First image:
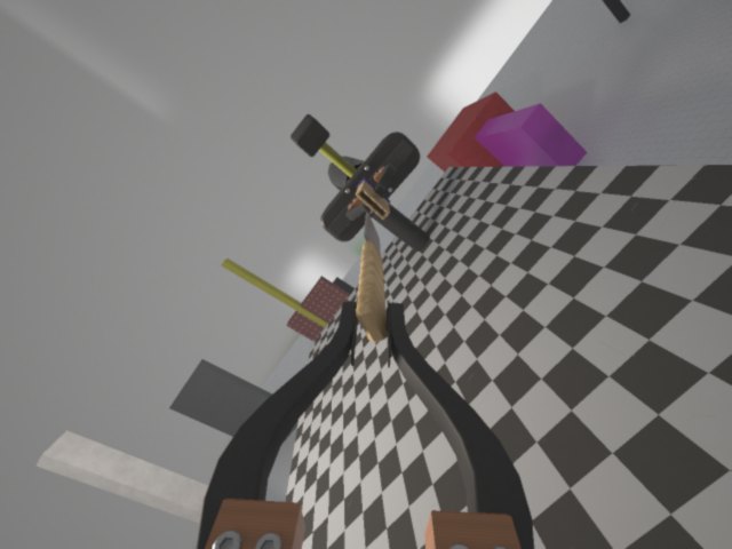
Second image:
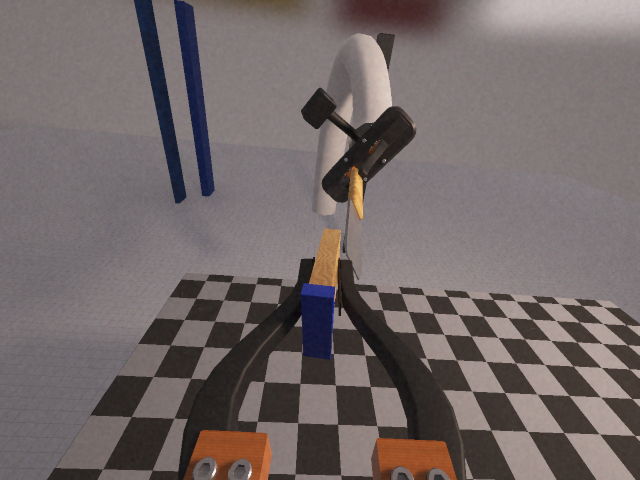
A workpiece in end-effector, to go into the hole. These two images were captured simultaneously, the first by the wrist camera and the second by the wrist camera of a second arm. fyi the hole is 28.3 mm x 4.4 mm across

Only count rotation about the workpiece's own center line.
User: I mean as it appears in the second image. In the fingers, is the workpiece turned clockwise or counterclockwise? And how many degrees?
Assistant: Clockwise, 25°
